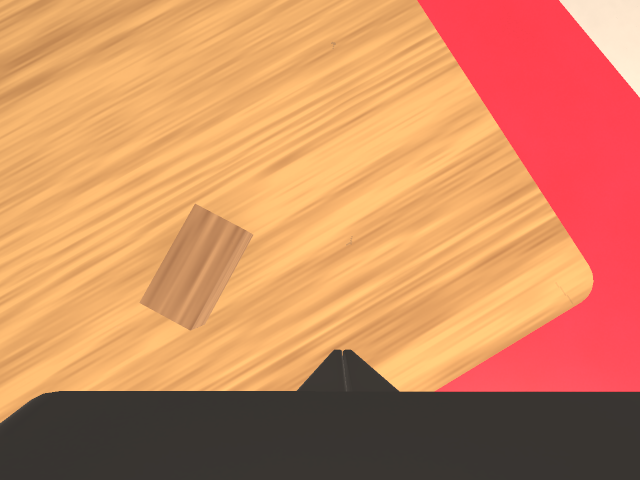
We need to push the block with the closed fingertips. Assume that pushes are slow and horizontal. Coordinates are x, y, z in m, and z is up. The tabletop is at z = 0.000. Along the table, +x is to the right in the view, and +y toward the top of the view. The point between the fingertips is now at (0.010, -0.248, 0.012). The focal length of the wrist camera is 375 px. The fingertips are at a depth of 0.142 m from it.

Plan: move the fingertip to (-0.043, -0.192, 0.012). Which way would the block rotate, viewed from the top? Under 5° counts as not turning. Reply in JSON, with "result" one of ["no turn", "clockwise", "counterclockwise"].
{"result": "counterclockwise"}

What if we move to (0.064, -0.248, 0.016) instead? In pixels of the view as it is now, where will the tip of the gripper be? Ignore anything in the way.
(487, 359)

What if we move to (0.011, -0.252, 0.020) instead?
(343, 373)
